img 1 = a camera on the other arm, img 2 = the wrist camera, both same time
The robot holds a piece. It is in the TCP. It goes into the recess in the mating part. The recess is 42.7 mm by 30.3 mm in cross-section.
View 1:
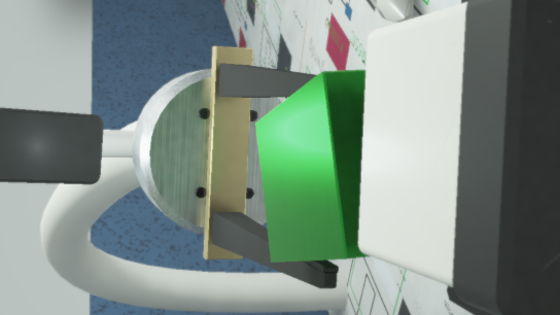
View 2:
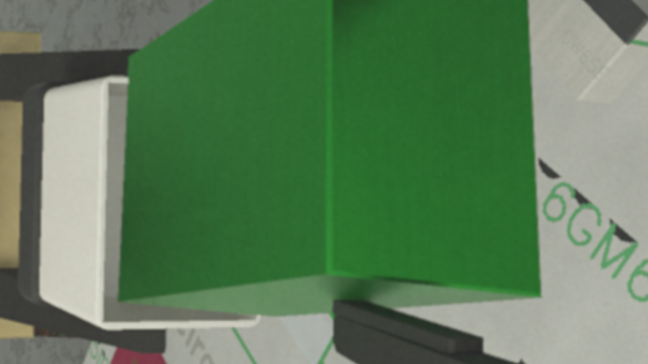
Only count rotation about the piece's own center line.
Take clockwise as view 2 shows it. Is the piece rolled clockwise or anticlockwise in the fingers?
Clockwise

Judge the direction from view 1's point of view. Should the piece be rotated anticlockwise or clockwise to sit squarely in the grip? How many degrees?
6 degrees clockwise

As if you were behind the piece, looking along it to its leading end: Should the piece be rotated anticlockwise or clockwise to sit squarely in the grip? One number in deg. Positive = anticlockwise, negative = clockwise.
+6

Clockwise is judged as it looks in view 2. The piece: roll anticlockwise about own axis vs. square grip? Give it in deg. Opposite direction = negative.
-6

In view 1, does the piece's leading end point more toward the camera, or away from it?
Toward
